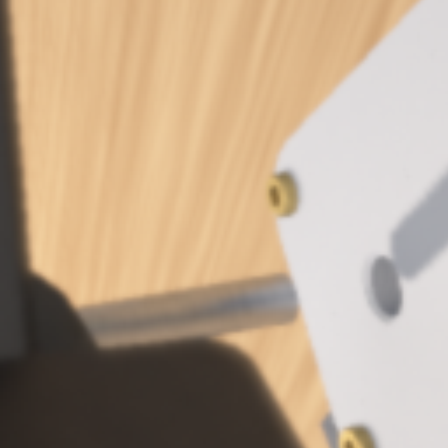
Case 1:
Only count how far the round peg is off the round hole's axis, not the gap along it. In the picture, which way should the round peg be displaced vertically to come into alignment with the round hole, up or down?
Down
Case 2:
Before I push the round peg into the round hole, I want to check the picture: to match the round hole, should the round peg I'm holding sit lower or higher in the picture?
lower
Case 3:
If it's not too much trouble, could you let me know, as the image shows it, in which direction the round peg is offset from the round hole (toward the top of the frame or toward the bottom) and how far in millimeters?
Toward the top of the frame, 0.8 mm
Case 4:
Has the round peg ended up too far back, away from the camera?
Yes
